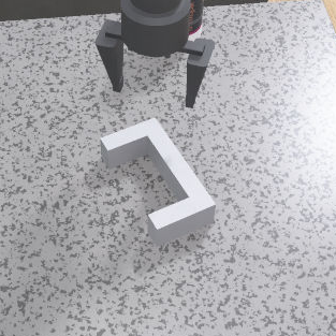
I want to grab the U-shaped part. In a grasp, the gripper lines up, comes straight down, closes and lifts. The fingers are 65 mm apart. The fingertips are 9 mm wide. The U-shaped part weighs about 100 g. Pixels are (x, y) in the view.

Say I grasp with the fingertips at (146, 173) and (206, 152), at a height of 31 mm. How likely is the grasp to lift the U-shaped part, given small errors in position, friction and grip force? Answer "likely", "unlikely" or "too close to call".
too close to call
